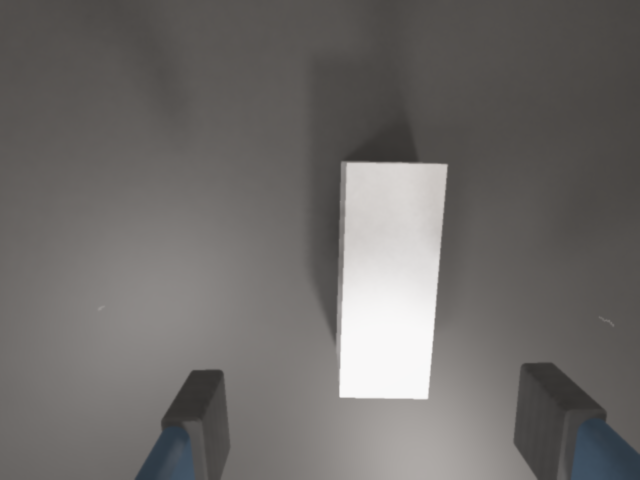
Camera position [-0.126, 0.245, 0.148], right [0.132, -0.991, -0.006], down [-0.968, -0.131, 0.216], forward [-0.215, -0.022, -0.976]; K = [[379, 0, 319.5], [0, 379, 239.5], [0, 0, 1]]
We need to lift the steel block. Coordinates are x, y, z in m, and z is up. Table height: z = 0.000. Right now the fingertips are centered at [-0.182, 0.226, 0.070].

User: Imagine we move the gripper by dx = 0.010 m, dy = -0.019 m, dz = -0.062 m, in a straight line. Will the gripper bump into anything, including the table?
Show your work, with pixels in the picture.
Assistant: Path of the gripper's tip: [371, 407] to [404, 287]
Height above the table: 0.070 m to 0.008 m
Nothing is in the way.
Answer: No
